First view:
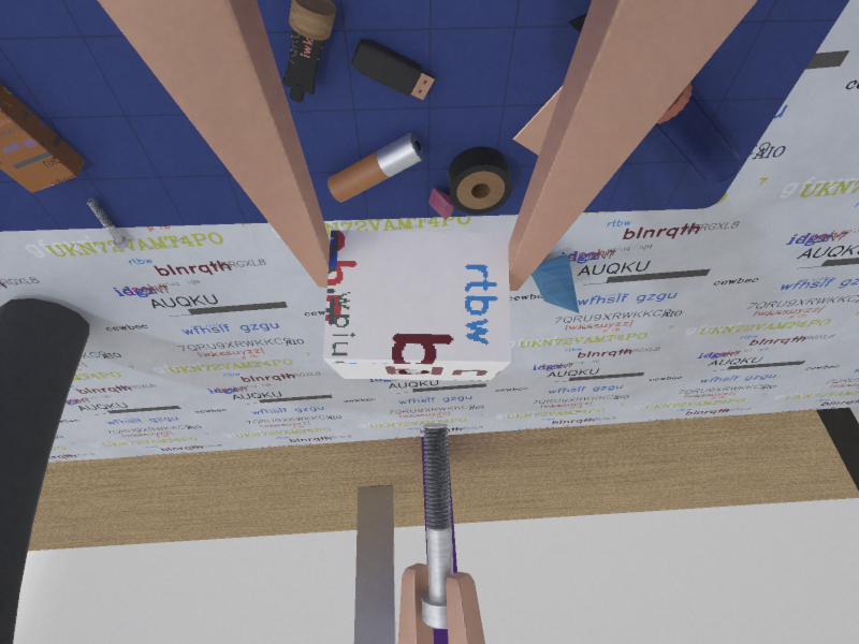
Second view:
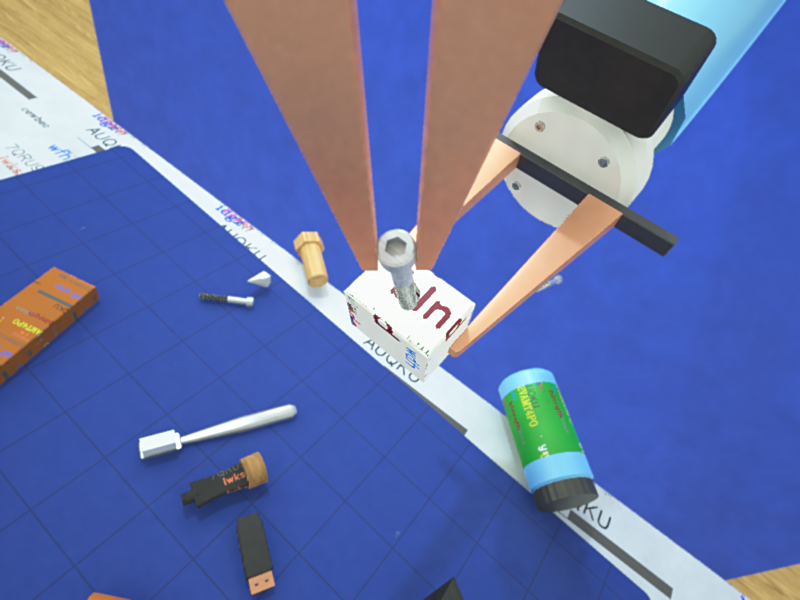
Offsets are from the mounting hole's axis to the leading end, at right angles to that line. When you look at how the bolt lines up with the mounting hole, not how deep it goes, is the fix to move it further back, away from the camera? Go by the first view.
No

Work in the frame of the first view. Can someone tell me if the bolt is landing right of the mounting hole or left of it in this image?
It's landing right of it.

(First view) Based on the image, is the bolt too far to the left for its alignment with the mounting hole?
No

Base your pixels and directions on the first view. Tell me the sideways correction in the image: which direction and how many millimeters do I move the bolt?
Left, 5.1 mm

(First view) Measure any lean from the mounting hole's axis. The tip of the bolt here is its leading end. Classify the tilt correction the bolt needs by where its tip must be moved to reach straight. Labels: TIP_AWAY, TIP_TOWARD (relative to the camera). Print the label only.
TIP_AWAY

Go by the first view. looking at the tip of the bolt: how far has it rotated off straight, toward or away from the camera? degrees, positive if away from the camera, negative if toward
-11°

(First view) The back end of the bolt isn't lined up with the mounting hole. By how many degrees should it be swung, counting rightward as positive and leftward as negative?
-3°

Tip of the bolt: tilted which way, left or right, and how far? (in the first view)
3° to the left

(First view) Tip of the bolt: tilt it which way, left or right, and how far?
3° to the right
